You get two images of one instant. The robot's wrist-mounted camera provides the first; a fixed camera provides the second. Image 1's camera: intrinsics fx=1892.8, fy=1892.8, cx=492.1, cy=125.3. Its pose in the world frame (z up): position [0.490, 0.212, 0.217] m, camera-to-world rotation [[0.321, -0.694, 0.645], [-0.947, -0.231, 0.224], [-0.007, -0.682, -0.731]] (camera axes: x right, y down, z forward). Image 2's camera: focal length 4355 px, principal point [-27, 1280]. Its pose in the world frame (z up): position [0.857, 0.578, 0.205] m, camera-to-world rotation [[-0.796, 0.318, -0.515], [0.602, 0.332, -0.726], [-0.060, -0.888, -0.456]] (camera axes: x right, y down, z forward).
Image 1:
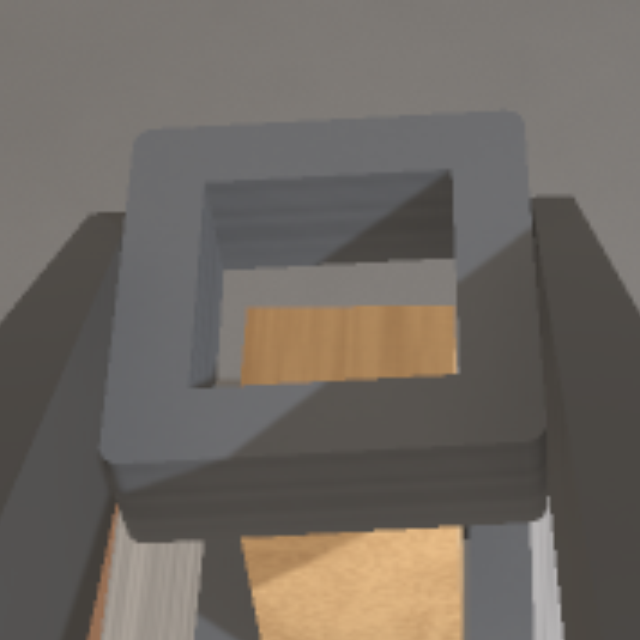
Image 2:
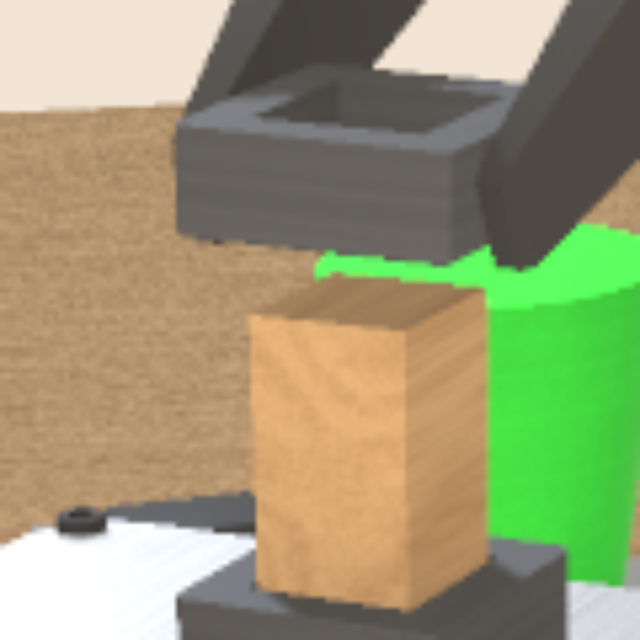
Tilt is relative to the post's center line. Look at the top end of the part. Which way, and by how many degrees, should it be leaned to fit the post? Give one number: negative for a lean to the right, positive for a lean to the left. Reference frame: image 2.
+2°
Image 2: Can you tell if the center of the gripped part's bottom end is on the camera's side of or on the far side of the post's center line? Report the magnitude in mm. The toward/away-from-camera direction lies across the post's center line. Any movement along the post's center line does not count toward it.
2.2 mm to the far side
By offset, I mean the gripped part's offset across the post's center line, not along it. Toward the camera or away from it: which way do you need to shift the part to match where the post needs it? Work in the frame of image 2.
Toward
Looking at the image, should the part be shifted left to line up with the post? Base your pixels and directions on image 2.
Yes
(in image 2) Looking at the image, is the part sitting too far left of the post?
No
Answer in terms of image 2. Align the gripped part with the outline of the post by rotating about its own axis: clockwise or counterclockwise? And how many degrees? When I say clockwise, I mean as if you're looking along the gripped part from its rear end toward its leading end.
2° clockwise
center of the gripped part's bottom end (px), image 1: [339, 360]
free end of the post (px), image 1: [346, 392]
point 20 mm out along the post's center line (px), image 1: [329, 234]
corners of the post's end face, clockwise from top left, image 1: [246, 308], [454, 304], [455, 483], [230, 487]
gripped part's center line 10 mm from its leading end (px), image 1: [327, 281]
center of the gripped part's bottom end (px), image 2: [378, 217]
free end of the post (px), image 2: [368, 301]
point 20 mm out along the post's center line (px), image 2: [364, 98]
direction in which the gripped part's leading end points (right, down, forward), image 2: [0.03, 0.89, 0.46]
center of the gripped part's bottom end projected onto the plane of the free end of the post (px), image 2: [379, 294]
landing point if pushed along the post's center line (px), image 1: [346, 418]
